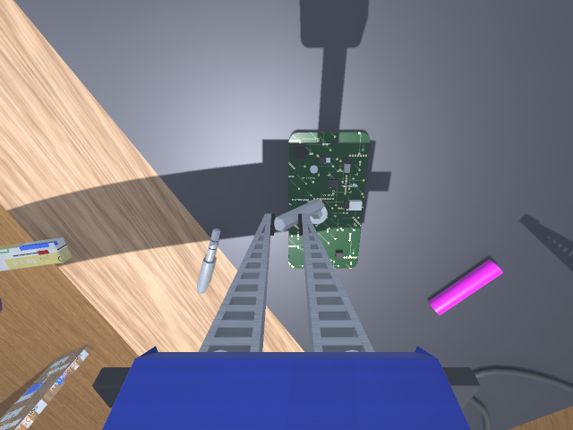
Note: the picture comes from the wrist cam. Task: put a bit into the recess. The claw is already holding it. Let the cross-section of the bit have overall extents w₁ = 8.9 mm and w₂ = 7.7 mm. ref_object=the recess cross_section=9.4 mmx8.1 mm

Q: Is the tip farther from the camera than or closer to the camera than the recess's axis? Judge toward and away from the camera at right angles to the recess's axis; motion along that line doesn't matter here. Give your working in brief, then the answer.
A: Tip at x=318, y=204, recess at x=316, y=214
Gap along the axis ≈ 11.7 mm
Pushed straight in, it lands at x=316, y=199
Its miss has a component of 13.6 px closer to the camera
Scale that way ≈ 1.27 px/mm
Offset = 13.6 / 1.27 = 10.7 mm
Answer: Closer
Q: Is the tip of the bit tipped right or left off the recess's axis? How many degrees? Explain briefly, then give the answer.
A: Tip at x=318, y=204
30 mm back along its center line: x=295, y=216
If it were straight, that would be at x=324, y=220
The difference has a component of 26.3 px left
At about 1.67 px/mm, that's 26.3 / 1.67 = 15.7 mm
Its back end leans asin(15.7 / 30) = 32° that way, so its tip points right
Answer: Right, 32°
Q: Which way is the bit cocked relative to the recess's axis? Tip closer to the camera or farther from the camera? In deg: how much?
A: Farther, 14°
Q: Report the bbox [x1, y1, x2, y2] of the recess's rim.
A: [310, 209, 322, 219]
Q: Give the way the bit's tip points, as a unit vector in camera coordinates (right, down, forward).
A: [0.56, -0.26, 0.78]
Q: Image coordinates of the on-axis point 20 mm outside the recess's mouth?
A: x=319, y=224
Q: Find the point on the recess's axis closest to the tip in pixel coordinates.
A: x=318, y=219
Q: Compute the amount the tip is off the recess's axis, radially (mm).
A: 11.2 mm
